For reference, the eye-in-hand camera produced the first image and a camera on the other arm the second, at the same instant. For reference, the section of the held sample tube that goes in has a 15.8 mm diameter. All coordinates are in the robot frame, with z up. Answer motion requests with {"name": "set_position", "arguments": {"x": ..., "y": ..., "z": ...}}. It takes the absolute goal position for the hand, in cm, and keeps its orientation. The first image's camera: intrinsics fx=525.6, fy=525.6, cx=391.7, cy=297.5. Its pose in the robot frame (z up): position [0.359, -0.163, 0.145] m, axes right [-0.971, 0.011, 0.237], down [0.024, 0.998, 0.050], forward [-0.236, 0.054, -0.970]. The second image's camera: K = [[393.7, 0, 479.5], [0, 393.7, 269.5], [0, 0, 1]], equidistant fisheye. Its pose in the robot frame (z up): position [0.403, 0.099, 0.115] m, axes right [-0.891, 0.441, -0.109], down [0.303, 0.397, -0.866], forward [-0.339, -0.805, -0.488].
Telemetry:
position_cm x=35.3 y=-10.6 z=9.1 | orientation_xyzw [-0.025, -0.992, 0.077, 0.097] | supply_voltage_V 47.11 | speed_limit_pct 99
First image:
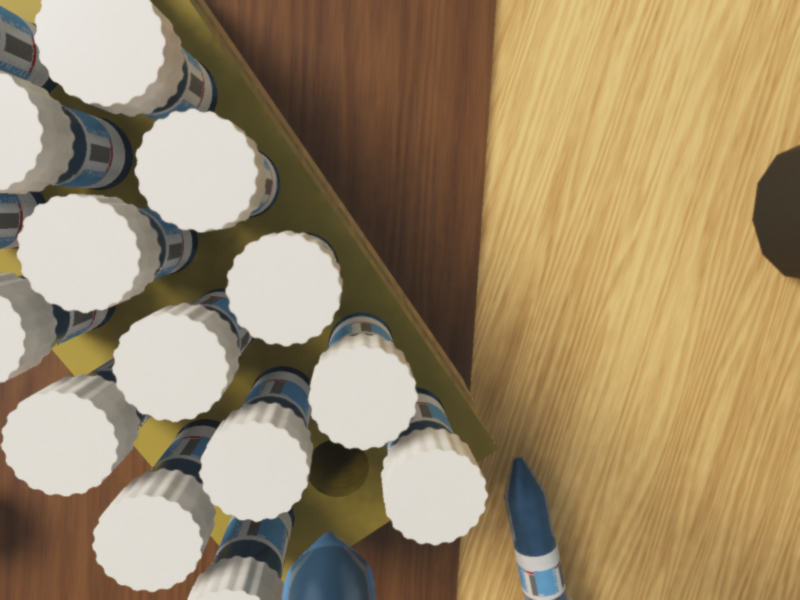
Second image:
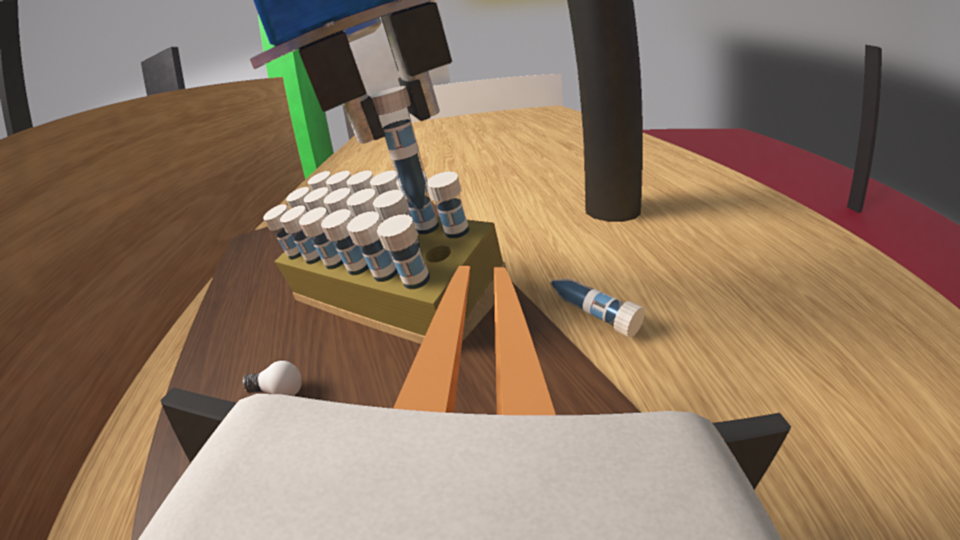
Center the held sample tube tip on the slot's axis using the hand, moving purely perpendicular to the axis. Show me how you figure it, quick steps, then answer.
Now at x=35.3 y=-10.6 z=9.1
Move by x=-0.1 y=0.1 z=0.0
x: 35.3 - 0.1 = 35.2
y: -10.6 + 0.1 = -10.5
z: 9.1 + 0.0 = 9.1
=> {"name": "set_position", "arguments": {"x": 35.2, "y": -10.5, "z": 9.1}}

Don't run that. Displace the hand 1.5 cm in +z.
{"name": "set_position", "arguments": {"x": 35.3, "y": -10.6, "z": 10.6}}
